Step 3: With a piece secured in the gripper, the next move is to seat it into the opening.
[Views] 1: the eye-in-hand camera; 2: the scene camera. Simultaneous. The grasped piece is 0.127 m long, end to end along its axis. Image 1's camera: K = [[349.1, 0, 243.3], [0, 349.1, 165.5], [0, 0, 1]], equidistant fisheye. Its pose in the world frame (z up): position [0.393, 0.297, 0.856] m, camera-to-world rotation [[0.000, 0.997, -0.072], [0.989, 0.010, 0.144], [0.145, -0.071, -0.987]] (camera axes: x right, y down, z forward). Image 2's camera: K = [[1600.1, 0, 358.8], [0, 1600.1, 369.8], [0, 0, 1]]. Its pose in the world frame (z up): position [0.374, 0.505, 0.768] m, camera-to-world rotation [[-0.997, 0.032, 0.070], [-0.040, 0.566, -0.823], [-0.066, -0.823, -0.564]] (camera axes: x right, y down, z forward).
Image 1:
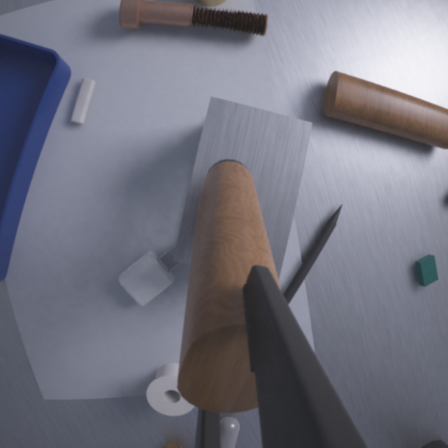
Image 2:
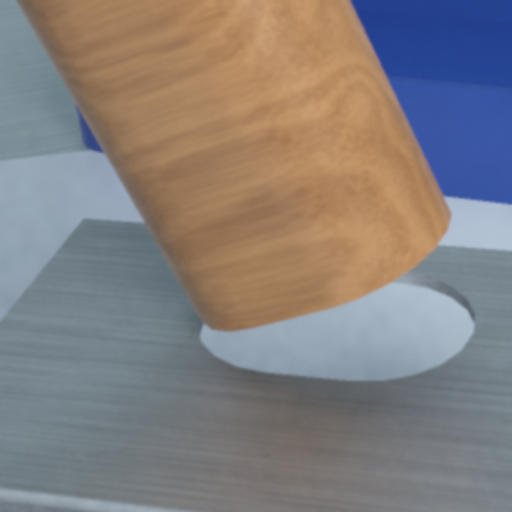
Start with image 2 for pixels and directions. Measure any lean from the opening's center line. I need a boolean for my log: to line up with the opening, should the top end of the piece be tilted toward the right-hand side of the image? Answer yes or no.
yes
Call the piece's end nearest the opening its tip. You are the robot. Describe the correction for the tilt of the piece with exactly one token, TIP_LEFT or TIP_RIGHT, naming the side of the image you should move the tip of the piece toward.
TIP_LEFT
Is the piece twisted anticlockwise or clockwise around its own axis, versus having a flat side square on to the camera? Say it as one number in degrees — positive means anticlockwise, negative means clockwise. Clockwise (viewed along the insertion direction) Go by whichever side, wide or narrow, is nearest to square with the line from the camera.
-31
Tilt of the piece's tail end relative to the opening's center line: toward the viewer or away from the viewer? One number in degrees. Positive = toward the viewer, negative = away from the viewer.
-7
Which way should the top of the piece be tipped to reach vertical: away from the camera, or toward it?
toward
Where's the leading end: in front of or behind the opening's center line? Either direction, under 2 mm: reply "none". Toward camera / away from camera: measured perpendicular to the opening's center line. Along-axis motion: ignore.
none
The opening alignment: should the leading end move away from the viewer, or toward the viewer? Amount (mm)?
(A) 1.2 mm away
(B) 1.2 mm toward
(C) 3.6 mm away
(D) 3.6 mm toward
B
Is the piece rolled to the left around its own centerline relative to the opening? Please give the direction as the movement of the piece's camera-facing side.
Yes
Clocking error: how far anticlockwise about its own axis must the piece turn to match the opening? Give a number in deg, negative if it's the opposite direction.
3
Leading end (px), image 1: (226, 193)
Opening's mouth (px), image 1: (226, 191)
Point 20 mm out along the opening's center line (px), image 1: (230, 191)
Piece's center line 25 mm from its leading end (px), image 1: (226, 211)
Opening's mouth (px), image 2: (335, 319)
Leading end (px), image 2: (323, 263)
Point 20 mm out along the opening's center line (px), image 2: (324, 193)
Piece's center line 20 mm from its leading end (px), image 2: (257, 139)
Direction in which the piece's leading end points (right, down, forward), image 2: [0.42, 0.79, 0.44]
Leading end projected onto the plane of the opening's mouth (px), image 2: (328, 315)
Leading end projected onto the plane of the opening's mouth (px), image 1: (224, 193)
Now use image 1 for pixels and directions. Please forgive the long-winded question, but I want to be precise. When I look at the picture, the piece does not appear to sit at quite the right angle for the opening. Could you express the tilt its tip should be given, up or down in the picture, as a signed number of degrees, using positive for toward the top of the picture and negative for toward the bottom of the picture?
-22°
